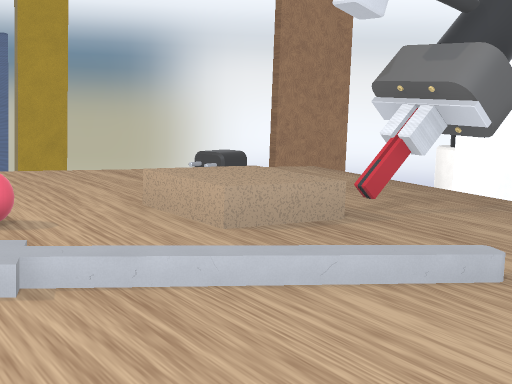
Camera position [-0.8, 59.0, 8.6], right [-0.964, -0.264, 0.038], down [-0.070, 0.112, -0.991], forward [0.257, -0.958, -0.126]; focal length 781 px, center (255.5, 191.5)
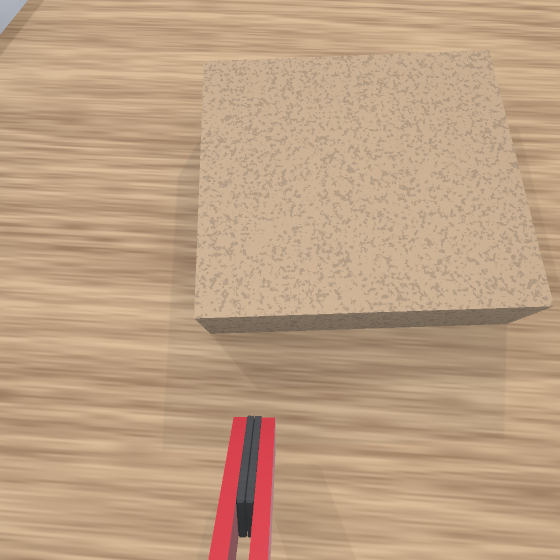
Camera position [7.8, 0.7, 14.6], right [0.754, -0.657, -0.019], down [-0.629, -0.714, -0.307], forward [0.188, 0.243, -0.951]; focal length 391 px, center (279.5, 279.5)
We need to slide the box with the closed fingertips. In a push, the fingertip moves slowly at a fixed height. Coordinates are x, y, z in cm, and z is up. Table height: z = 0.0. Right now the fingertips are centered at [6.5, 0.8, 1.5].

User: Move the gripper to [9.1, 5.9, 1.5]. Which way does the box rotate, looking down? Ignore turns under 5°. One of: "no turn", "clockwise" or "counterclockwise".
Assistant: clockwise
